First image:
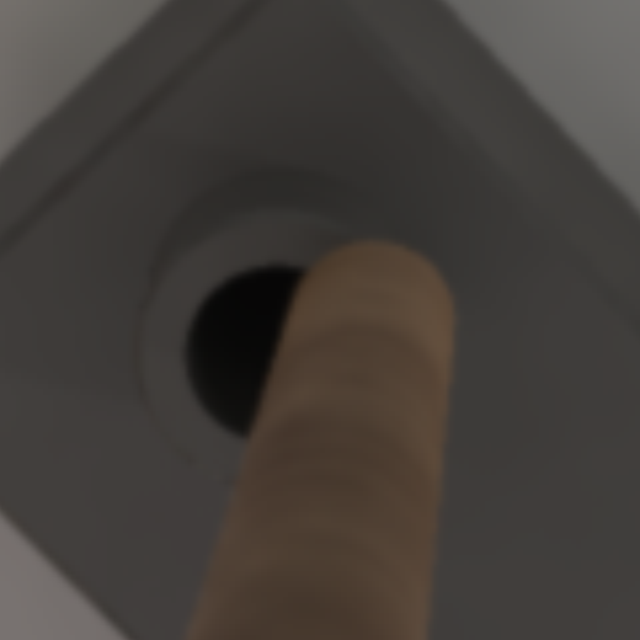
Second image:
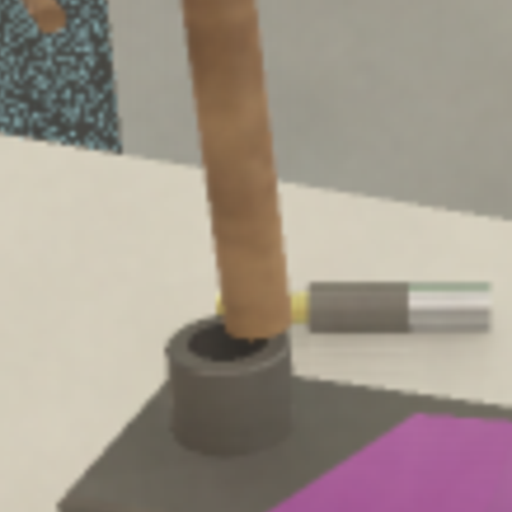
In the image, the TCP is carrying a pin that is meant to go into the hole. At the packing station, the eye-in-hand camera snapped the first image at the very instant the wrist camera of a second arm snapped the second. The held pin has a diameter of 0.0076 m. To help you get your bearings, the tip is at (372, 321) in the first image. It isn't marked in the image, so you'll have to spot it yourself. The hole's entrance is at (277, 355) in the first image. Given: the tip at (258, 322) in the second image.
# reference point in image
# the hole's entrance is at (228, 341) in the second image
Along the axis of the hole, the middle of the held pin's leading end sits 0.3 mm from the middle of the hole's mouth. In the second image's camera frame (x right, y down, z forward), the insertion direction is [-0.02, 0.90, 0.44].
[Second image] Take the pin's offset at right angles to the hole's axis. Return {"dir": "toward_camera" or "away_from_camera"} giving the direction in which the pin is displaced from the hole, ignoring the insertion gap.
{"dir": "away_from_camera"}
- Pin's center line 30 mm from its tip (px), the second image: (228, 75)
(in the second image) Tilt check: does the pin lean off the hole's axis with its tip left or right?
Right
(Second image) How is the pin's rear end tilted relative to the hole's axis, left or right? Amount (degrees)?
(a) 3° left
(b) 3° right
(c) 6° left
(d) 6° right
a
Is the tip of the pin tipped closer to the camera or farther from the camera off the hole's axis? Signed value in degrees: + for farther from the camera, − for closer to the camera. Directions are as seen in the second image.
1
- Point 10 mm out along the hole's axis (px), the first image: (271, 411)
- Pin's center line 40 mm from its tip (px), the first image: (318, 588)
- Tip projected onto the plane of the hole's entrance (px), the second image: (259, 325)
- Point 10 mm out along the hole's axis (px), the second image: (222, 261)
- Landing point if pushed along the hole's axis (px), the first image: (372, 319)
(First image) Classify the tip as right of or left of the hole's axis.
Right
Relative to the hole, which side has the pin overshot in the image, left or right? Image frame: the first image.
Right
